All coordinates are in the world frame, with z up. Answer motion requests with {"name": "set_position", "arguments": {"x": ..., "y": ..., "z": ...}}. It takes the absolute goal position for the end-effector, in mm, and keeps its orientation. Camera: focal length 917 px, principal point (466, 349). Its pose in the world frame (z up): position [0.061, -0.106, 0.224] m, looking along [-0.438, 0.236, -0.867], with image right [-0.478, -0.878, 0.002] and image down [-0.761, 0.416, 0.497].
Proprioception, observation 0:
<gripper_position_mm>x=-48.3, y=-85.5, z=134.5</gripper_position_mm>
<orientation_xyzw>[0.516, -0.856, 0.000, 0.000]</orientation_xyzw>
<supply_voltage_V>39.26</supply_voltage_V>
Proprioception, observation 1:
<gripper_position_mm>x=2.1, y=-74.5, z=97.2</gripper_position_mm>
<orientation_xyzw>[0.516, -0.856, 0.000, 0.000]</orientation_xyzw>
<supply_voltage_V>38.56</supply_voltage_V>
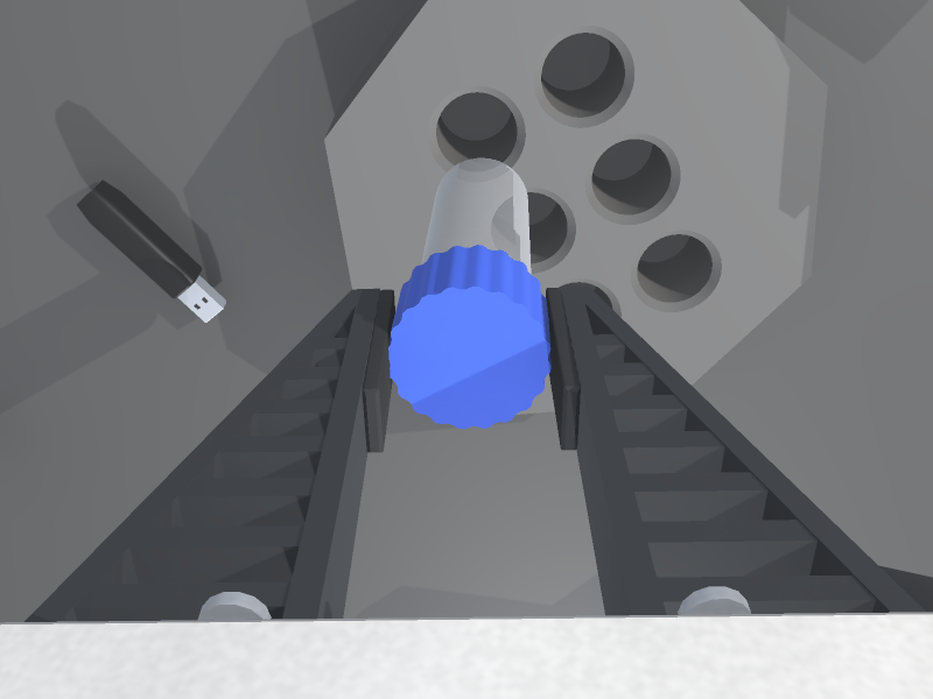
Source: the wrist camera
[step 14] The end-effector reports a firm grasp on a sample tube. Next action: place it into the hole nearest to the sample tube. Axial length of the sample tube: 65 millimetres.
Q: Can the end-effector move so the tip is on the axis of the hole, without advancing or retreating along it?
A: {"name": "set_position", "arguments": {"x": 2.4, "y": -74.1, "z": 97.2}}
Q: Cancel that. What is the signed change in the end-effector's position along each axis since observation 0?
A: x=50.4, y=11.0, z=-37.3
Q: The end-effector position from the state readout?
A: x=2.1, y=-74.5, z=97.2
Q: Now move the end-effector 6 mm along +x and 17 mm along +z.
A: {"name": "set_position", "arguments": {"x": 8.1, "y": -74.5, "z": 114.2}}
